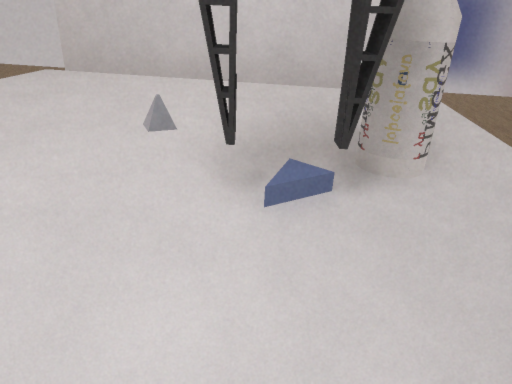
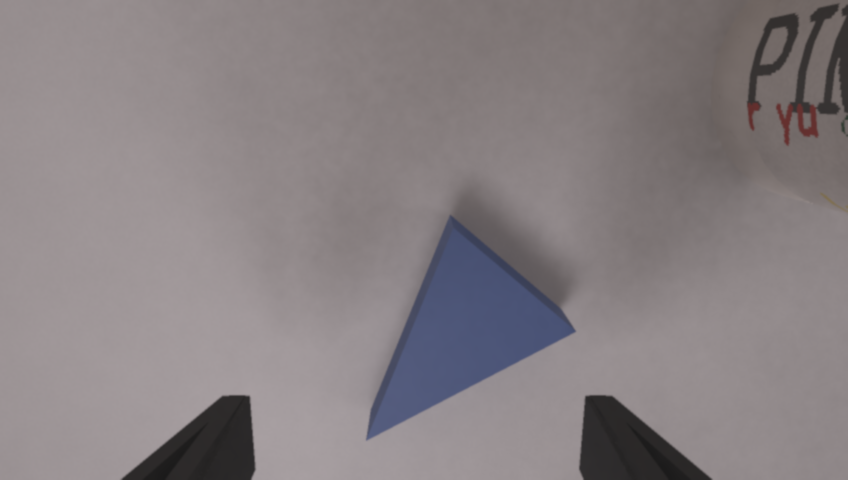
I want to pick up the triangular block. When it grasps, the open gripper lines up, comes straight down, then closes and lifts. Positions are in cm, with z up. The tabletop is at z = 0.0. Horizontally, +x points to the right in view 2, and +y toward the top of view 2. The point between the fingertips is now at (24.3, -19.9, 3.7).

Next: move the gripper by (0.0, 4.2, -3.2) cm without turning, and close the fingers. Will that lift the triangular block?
No.

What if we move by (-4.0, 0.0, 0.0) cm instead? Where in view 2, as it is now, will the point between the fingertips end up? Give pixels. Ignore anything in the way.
(207, 433)

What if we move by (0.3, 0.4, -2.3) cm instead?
(433, 361)

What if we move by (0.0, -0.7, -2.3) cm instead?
(418, 402)

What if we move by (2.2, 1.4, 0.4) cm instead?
(538, 376)

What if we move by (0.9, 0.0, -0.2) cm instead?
(464, 426)
